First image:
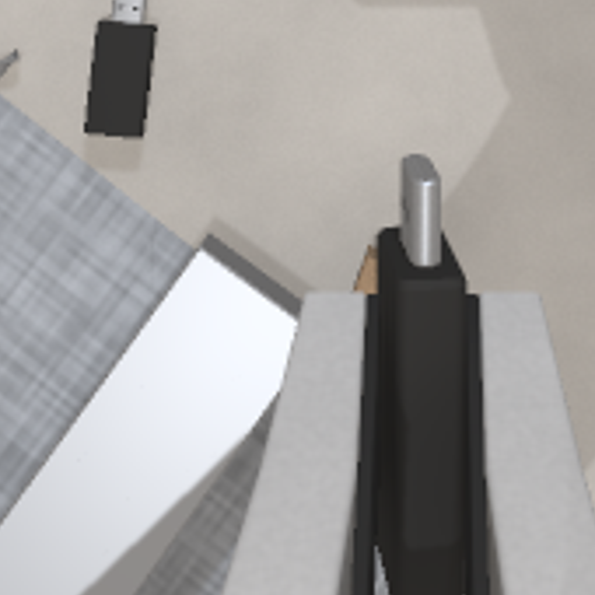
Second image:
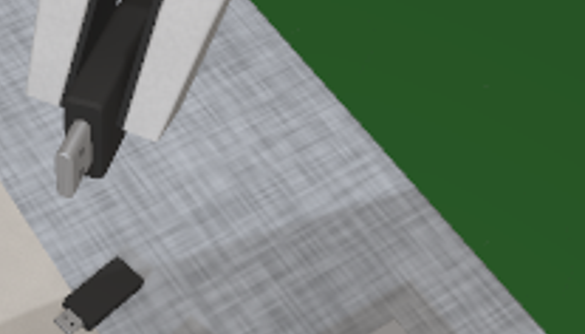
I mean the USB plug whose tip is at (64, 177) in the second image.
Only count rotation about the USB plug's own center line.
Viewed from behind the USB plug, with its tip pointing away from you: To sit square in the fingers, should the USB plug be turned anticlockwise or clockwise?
anticlockwise
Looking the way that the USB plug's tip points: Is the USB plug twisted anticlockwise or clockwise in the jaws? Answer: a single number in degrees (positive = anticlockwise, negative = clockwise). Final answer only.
-9
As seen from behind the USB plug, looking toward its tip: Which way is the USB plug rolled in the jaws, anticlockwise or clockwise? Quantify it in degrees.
clockwise, 9°
